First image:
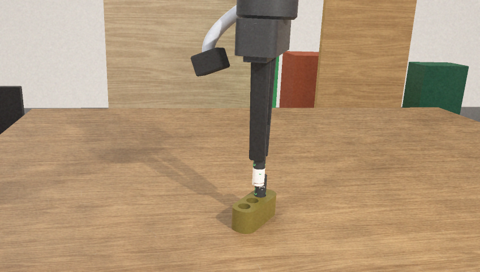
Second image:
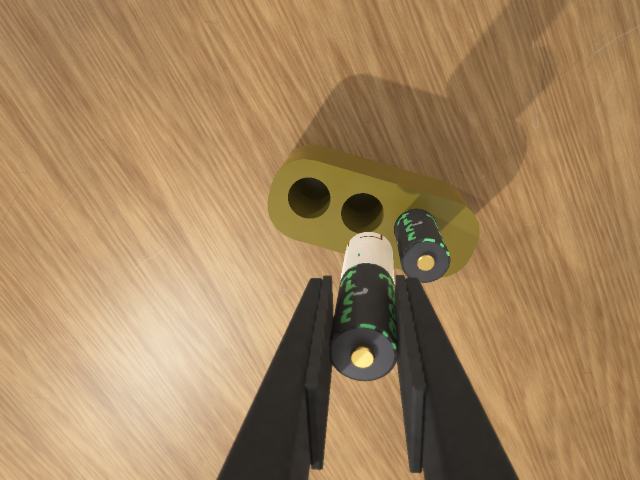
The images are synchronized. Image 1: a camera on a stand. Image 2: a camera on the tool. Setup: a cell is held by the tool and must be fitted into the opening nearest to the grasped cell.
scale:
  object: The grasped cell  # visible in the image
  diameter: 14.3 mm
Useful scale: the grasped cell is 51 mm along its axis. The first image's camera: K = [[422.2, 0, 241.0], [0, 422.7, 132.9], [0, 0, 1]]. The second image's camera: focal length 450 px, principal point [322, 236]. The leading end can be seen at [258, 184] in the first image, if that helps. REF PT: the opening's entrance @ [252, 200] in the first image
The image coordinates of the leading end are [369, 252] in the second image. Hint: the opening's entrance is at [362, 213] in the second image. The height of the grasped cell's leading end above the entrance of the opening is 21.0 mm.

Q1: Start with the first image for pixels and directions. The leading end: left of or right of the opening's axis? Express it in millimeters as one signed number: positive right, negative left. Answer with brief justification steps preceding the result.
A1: Leading end at [258, 184], opening at [252, 200]
Gap along the axis ≈ 21.0 mm
Pushed straight in, it lands at [257, 200]
Its miss has a component of 4.7 px right
Scale that way ≈ 0.83 px/mm
Offset = 4.7 / 0.83 = 5.7 mm
Final answer: 5.7
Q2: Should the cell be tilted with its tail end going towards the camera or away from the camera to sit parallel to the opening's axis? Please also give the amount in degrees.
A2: away, 3°
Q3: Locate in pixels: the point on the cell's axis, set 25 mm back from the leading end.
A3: [259, 164]
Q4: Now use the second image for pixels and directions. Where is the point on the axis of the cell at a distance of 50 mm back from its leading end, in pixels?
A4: [362, 354]
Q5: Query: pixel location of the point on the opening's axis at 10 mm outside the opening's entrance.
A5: [362, 223]
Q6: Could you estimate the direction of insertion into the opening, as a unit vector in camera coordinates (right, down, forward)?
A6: [0.08, -0.37, 0.92]
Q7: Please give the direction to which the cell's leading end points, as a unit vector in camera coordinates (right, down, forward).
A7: [0.12, -0.38, 0.92]
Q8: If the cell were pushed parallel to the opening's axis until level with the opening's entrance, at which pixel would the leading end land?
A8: [368, 228]
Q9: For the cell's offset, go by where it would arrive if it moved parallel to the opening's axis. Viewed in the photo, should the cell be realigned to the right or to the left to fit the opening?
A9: Left
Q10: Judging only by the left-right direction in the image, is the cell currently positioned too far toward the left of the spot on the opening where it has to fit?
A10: No
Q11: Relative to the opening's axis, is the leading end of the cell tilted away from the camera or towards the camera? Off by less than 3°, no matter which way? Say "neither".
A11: neither
